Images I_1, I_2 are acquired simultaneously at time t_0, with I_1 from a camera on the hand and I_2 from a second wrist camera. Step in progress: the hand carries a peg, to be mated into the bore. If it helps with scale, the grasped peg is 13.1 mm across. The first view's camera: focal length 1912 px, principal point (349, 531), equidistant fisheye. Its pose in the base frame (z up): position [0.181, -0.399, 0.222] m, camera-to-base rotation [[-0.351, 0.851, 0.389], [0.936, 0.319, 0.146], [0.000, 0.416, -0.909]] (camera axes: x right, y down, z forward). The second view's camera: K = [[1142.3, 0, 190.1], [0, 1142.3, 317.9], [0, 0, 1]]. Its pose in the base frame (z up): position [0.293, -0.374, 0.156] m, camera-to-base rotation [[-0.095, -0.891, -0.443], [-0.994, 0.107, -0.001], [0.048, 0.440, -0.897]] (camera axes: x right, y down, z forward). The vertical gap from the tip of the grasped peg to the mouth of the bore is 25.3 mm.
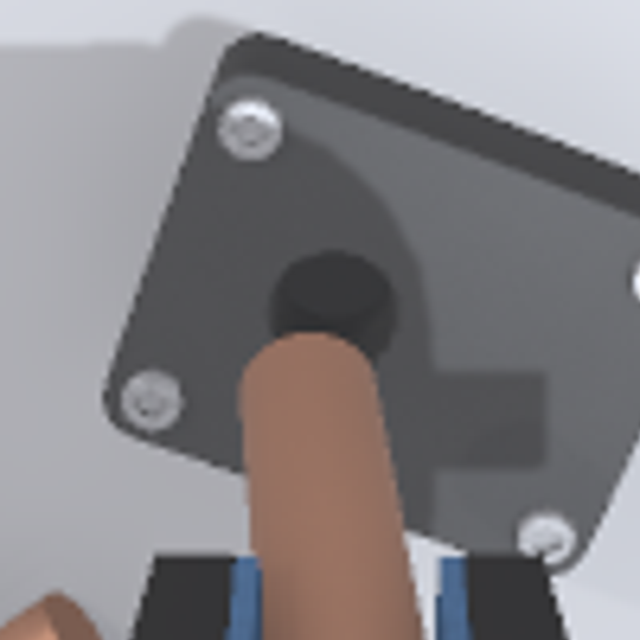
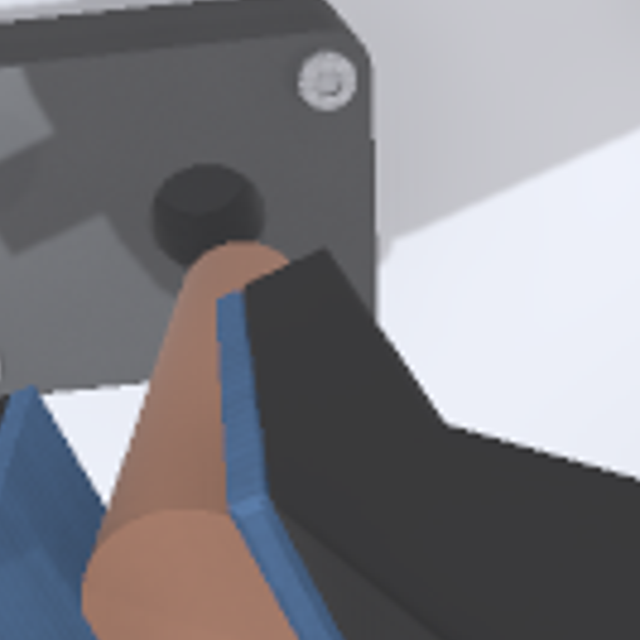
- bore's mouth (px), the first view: (333, 314)
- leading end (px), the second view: (243, 303)
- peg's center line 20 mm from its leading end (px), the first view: (323, 507)
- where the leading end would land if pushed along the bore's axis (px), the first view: (312, 311)
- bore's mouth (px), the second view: (206, 219)
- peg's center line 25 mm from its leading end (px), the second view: (226, 403)

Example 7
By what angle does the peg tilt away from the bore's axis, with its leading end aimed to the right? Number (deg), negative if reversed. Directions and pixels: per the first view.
-5.2

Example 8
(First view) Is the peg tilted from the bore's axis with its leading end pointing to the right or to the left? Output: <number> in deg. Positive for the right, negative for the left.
-5.2
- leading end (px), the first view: (308, 393)

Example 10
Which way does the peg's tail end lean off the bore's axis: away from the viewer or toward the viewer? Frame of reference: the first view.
away
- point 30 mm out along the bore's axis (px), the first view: (331, 414)

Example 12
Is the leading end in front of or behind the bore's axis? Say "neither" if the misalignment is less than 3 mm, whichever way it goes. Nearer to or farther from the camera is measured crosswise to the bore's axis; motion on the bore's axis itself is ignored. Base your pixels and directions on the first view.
neither
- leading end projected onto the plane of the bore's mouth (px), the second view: (224, 214)

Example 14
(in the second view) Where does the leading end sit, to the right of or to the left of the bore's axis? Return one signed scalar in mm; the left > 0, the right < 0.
-2.3

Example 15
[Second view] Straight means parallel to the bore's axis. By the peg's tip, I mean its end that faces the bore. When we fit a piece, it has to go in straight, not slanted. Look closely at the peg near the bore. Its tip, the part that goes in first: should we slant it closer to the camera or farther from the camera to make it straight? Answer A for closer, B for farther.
A
